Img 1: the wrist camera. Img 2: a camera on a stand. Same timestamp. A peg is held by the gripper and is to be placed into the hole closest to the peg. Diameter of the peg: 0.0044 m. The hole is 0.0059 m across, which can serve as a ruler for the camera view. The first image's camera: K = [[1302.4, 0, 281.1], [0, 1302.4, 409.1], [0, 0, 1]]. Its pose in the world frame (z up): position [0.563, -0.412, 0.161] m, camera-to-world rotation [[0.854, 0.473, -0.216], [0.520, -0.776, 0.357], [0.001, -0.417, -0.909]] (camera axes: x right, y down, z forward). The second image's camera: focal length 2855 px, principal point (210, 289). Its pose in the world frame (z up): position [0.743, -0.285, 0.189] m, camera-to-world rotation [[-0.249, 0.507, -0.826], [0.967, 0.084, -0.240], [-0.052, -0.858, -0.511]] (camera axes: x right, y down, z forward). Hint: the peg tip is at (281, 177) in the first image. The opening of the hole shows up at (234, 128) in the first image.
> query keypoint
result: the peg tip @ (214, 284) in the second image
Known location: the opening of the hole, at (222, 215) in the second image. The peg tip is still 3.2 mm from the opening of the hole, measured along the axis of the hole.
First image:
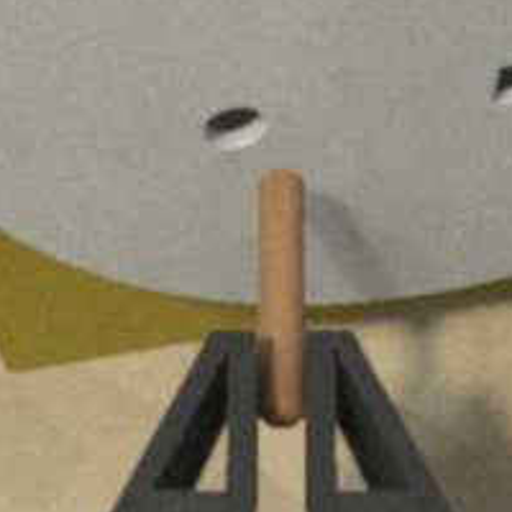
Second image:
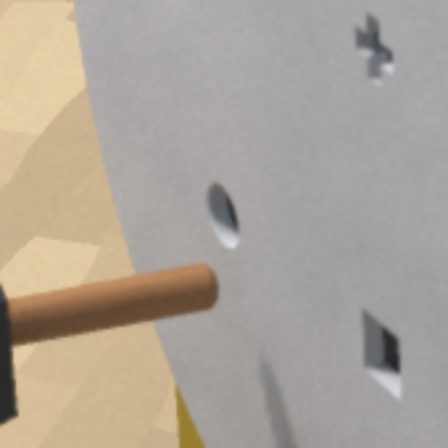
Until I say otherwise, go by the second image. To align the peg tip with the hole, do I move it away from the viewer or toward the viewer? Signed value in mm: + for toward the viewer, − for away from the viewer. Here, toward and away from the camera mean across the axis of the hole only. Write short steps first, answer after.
The second image: tip at (214, 284), hole at (222, 215)
The first image: tip at (281, 177), hole at (234, 128)
Let g be the gap along the axis, d the offset away from the second image's camera, and s the offset downward in the second image
s ≈ 5.9 mm
In the second image it looks 2.6 mm out along the axis: 0.92 g + 0.39 d = 2.6
In the first image it looks 3.5 mm across the axis (right is positive): -0.89 d + 0.45 s = 3.5
Solving: g = 3.2 mm, d = -0.9 mm
Answer: -0.9
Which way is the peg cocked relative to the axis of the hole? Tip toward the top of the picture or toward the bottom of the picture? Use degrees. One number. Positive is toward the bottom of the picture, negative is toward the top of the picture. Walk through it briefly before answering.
Tip at (214, 284)
10 mm back along its center line: (110, 304)
If it were straight, that would be at (117, 315)
The difference has a component of 12.6 px toward the top of the picture
At about 10.93 px/mm, that's 12.6 / 10.93 = 1.2 mm
Its rear end leans asin(1.2 / 10) = 7° that way, so its tip points toward the bottom of the picture
Answer: +7
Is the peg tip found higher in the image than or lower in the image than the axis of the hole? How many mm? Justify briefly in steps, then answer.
Tip at (214, 284), hole at (222, 215)
Gap along the axis ≈ 3.2 mm
Pushed straight in, it lands at (245, 275)
Its miss has a component of 63.9 px toward the bottom of the picture
Scale that way ≈ 10.74 px/mm
Offset = 63.9 / 10.74 = 5.9 mm
Answer: 5.9 mm lower
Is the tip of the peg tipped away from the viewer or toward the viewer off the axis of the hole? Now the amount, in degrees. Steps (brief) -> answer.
Tip at (214, 284)
10 mm back along its center line: (110, 304)
If it were straight, that would be at (117, 315)
The difference has a component of 5.8 px away from the viewer
At about 3.79 px/mm, that's 5.8 / 3.79 = 1.5 mm
Its rear end leans asin(1.5 / 10) = 9° that way, so its tip points toward the viewer
Answer: 9 deg toward
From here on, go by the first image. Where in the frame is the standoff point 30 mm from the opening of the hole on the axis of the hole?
(295, 407)
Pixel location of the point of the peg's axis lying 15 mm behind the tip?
(281, 309)
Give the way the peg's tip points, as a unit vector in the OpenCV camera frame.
[0.00, -0.90, 0.43]
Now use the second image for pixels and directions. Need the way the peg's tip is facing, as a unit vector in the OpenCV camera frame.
[0.96, -0.18, 0.23]
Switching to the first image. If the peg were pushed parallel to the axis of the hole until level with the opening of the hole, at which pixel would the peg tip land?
(275, 150)
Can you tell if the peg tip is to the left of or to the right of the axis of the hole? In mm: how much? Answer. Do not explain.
3.4 mm right
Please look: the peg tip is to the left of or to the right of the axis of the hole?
Right
